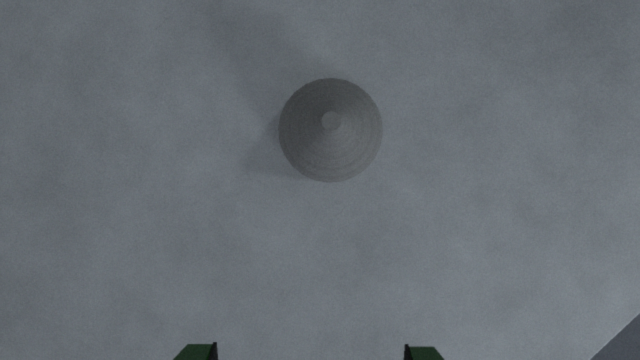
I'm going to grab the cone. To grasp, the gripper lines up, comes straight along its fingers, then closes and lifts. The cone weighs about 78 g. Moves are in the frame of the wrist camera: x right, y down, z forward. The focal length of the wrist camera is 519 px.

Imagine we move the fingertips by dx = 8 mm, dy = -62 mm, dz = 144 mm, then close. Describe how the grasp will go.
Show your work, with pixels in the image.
Open fingertips: (284, 149) and (374, 149)
Their height above the table: 54 mm
Way in: clear.
Between the pads: nothing. They close 3 mm short of it.
Answer: The fingers miss it, and close on air.

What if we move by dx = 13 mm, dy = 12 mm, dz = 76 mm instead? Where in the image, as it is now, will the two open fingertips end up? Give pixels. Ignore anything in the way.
(287, 321) and (405, 322)

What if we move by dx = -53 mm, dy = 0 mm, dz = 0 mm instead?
(13, 354) and (197, 356)
